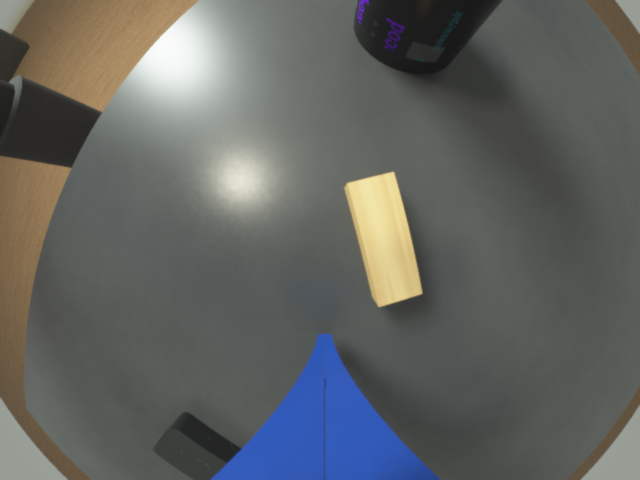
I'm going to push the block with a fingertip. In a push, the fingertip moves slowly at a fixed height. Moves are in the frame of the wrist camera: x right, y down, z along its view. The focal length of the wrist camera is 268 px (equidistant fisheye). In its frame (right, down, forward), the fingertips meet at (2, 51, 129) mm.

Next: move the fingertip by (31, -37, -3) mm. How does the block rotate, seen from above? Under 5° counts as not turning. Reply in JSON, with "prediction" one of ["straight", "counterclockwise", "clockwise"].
{"prediction": "counterclockwise"}
